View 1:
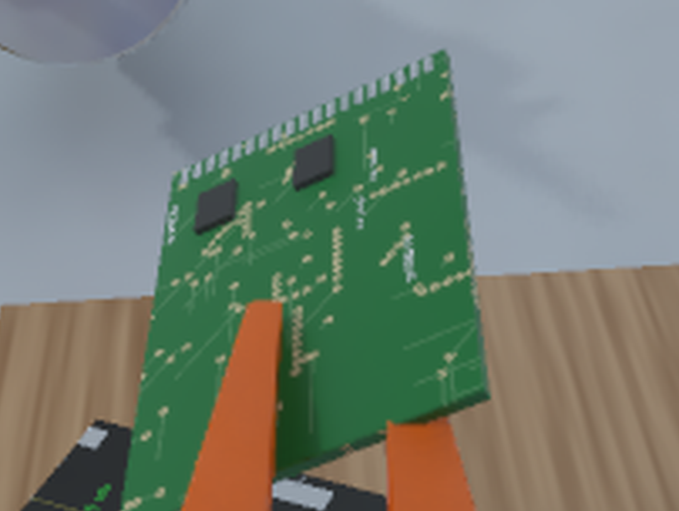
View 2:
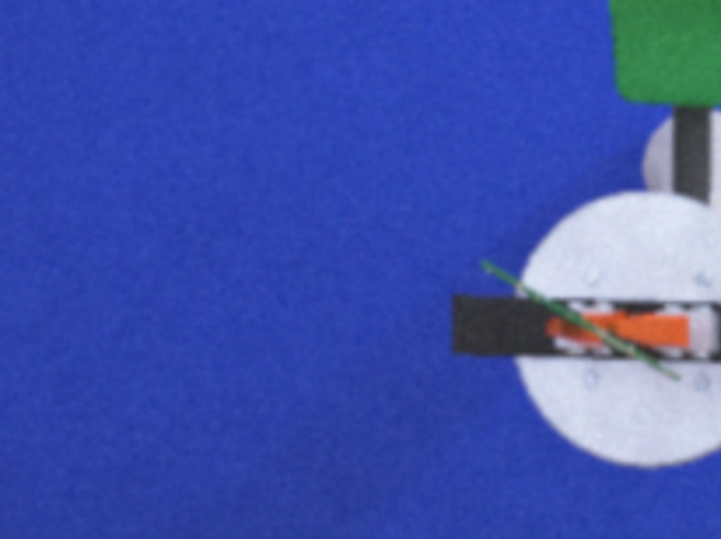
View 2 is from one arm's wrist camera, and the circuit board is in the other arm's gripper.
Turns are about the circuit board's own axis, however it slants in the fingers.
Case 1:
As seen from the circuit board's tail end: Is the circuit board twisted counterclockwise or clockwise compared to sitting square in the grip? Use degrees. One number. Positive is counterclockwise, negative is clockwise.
29
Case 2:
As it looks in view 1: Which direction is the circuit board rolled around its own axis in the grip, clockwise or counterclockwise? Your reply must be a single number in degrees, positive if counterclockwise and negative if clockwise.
29
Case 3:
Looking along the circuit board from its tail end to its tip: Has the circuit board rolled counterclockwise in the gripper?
Yes
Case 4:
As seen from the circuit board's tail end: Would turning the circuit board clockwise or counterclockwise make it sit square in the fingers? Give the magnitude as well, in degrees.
Clockwise, 29 degrees
